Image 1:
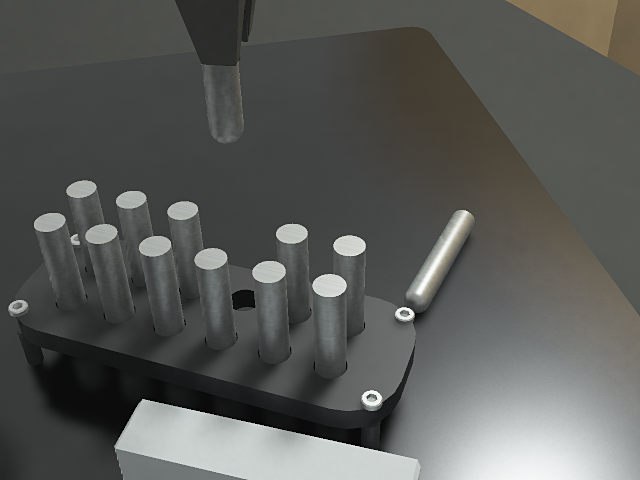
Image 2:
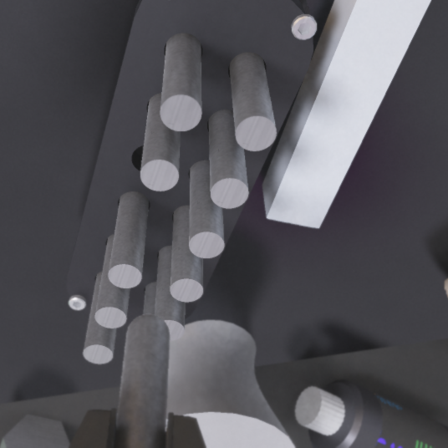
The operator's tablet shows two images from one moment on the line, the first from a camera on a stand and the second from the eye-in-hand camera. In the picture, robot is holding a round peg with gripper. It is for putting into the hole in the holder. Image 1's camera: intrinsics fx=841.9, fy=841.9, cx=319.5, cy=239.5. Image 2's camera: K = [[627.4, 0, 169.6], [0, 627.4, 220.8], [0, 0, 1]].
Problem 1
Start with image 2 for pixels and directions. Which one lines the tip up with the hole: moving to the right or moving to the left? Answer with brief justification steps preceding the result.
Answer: Tip at (149, 319), hole at (148, 159)
Gap along the axis ≈ 58.6 mm
Pushed straight in, it lands at (162, 157)
Its miss has a component of 13.4 px to the right
Scale that way ≈ 3.65 px/mm
Offset = 13.4 / 3.65 = 3.7 mm
Answer: left

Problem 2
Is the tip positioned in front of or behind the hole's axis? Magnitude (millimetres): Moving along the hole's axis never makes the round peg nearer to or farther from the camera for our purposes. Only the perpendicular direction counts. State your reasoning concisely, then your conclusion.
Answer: Image 2: tip at (149, 319), hole at (148, 159)
Image 1: tip at (227, 140), hole at (244, 300)
Let g be the gap along the axis, d the offset away from image 2's camera, and s the offset to the right in image 2
s ≈ 3.7 mm
In image 2 it looks 31.9 mm out along the axis: 0.56 g + 0.83 d - 0.02 s = 31.9
In image 1 it looks 0.0 mm across the axis (right is positive): -0.96 d - 0.28 s = 0.0
Solving: g = 58.7 mm, d = -1.1 mm
Answer: in front, 1.1 mm
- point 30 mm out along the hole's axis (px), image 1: (236, 221)
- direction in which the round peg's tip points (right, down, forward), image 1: [0.02, 0.77, 0.64]
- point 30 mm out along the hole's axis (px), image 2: (140, 230)
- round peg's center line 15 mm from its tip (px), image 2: (144, 381)
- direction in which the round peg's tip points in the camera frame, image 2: [0.03, -0.64, 0.77]
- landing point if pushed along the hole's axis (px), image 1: (244, 309)

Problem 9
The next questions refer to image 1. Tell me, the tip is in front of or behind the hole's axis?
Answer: in front
